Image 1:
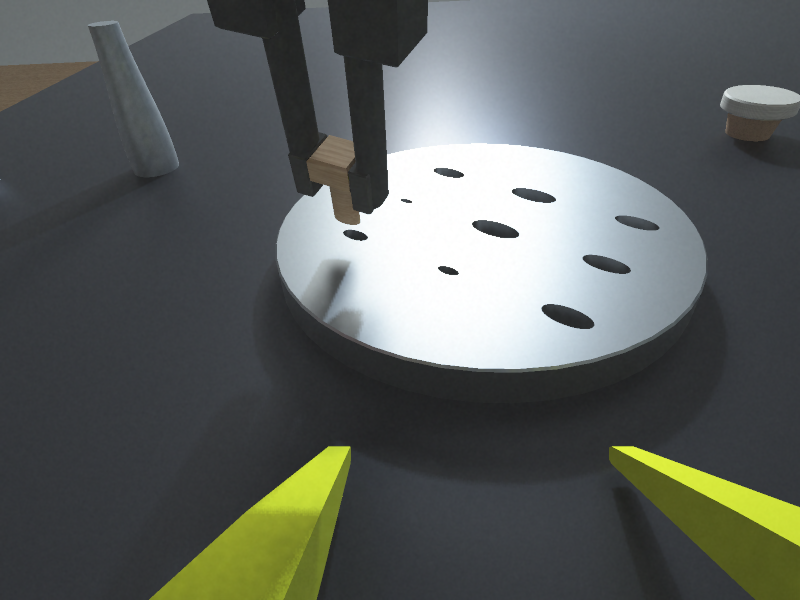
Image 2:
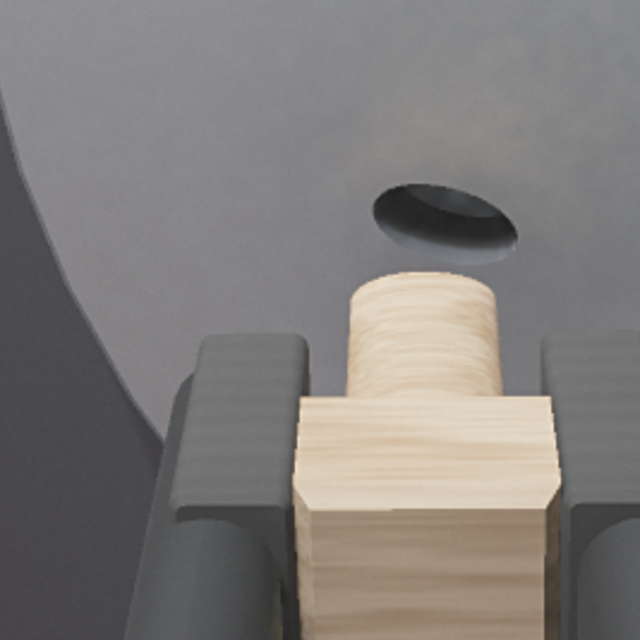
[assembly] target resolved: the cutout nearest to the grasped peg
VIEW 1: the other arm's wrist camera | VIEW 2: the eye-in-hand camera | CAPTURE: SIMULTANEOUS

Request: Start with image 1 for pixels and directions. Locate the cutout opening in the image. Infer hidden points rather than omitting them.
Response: x=355, y=235
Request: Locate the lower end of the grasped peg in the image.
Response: x=347, y=219
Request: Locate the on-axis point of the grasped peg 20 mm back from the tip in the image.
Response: x=341, y=179
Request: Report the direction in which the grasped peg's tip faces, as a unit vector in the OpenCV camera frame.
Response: [0.02, 0.59, 0.81]
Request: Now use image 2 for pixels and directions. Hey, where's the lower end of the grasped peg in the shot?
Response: x=423, y=301
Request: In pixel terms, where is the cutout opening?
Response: x=444, y=224
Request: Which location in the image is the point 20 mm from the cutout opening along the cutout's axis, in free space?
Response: x=413, y=311
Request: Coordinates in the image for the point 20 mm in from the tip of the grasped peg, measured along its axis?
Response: x=426, y=469
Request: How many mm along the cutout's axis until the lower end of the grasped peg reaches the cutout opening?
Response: 9.2 mm
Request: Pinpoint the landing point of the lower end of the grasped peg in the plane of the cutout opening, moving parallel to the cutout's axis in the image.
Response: x=436, y=262
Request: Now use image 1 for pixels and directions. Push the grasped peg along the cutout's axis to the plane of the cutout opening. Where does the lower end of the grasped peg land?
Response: x=350, y=238
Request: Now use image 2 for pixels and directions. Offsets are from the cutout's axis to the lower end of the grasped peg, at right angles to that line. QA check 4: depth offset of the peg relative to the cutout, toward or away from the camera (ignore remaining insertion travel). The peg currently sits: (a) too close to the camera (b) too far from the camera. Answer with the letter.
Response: b
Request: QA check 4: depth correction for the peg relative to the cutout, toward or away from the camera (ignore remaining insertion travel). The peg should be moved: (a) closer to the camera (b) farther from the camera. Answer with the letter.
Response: a
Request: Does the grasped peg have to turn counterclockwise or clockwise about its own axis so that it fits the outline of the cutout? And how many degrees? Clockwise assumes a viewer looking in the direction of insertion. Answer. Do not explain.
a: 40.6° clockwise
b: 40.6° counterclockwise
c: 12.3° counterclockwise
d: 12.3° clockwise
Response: d
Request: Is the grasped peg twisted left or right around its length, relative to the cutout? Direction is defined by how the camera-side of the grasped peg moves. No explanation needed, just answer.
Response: left
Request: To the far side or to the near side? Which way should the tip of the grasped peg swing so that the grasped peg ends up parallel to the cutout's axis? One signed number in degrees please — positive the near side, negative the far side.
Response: -10.0
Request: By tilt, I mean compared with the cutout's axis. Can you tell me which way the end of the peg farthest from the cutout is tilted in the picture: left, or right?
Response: Right
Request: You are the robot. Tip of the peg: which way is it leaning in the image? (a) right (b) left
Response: b
